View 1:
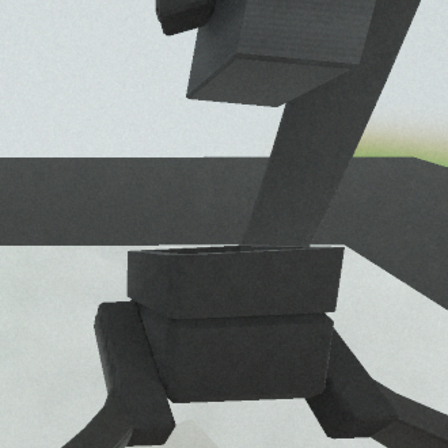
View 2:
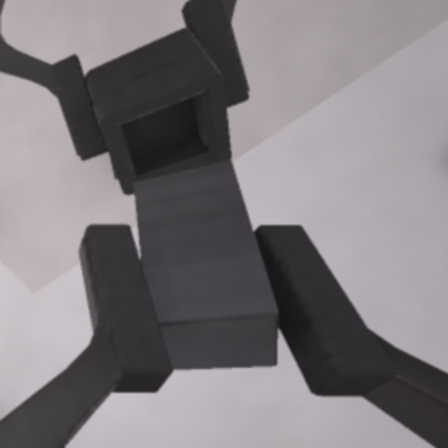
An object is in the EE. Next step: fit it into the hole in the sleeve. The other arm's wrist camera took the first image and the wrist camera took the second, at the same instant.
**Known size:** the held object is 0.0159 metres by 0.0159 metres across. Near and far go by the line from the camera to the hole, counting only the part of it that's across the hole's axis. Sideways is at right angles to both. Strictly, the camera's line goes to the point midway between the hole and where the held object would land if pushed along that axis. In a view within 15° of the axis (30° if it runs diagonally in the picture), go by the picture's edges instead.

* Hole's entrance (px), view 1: [217, 249]
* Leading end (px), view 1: [259, 86]
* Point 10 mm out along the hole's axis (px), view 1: [221, 190]
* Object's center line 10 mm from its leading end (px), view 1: [276, 8]
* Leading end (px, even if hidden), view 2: [185, 200]
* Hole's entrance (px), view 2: [167, 142]
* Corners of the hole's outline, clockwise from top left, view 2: [121, 128], [202, 97], [210, 155], [137, 179]
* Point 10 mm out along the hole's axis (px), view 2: [179, 169]
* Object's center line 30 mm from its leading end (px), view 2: [213, 343]
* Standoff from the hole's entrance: 24 mm
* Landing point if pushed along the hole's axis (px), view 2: [154, 128]
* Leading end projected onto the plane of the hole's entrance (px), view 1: [245, 249]
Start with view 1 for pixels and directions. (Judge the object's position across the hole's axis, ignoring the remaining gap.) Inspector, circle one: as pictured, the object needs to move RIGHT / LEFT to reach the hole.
Left
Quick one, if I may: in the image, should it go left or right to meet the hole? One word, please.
left
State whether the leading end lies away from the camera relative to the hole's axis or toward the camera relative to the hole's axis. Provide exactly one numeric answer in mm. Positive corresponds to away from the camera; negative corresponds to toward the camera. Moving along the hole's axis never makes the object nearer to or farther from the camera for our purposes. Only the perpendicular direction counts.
-4
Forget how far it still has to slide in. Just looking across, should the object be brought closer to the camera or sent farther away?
farther away
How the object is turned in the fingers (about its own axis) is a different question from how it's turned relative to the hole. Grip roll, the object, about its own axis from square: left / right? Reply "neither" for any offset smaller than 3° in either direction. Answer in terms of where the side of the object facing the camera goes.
Right
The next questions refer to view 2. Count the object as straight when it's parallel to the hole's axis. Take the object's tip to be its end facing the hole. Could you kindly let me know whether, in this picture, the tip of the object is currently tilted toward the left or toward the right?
The tip is tilted toward the right.
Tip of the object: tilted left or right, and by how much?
Right by 8°
